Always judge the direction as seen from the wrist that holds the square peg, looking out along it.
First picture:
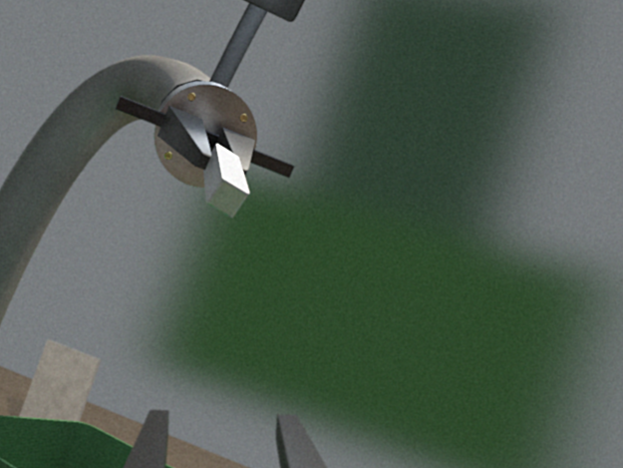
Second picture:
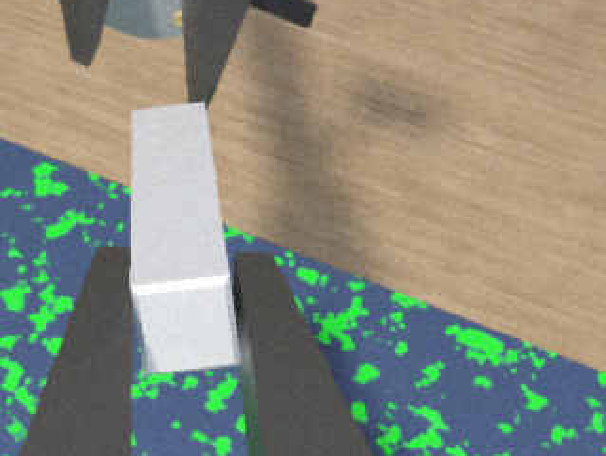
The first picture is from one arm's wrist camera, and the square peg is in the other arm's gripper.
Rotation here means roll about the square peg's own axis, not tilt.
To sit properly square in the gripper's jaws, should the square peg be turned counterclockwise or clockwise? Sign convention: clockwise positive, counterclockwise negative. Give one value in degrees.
10
